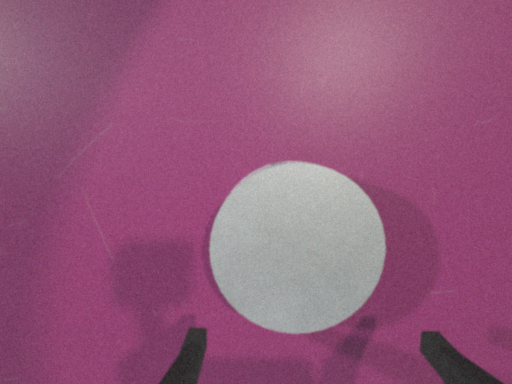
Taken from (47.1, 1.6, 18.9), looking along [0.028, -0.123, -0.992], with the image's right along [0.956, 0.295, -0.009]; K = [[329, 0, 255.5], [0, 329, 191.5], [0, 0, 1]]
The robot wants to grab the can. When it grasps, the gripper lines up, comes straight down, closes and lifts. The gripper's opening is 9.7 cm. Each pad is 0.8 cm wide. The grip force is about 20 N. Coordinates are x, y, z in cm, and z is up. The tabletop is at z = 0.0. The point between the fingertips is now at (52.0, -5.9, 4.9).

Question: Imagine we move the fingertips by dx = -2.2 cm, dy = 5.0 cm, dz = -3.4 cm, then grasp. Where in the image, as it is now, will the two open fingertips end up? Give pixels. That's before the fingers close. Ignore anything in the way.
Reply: (203, 208) and (383, 210)

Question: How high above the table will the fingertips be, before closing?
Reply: 1.4 cm

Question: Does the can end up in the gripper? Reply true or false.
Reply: true
